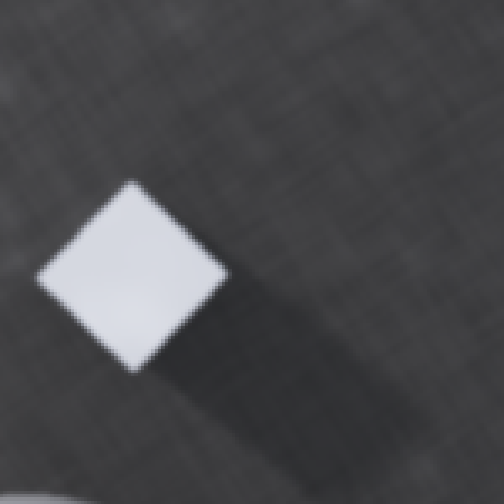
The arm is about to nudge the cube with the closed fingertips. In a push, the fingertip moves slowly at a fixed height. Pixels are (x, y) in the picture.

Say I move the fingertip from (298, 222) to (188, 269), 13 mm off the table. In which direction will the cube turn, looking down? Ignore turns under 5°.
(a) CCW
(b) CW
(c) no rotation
b
